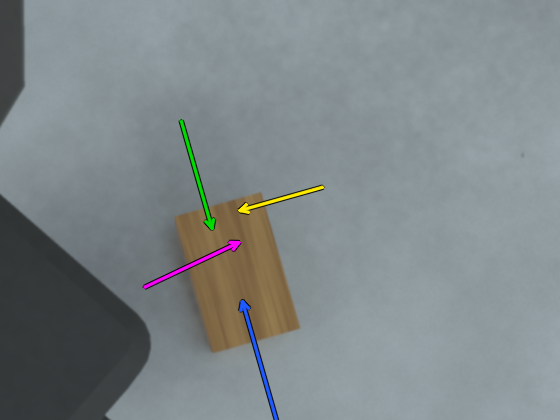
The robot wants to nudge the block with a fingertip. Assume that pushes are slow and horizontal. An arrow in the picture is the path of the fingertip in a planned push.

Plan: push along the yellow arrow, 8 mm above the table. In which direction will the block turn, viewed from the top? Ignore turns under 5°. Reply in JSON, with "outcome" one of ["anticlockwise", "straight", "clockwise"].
{"outcome": "anticlockwise"}
